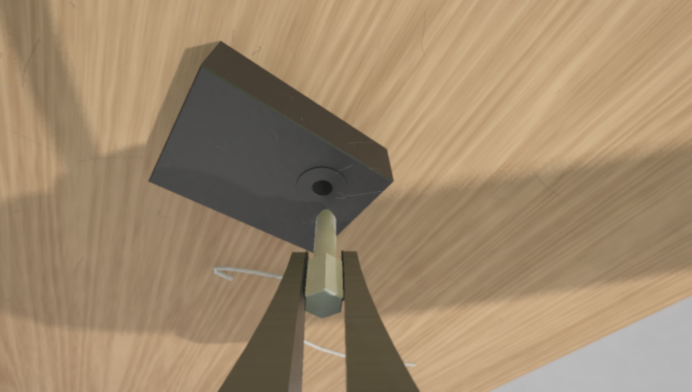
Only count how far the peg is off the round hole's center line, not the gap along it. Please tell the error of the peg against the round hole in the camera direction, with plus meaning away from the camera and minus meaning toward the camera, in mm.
+11.5 mm

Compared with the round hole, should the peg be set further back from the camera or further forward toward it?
Further forward

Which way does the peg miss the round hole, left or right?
right

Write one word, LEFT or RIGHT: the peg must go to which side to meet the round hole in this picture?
LEFT

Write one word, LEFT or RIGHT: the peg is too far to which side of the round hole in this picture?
RIGHT

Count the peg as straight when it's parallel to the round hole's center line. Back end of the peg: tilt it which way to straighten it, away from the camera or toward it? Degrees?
Away from the camera, 11°

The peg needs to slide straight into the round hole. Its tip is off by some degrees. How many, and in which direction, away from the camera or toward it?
11 degrees, away from the camera.

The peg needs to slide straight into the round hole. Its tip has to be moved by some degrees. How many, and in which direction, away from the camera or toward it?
11 degrees, toward the camera.
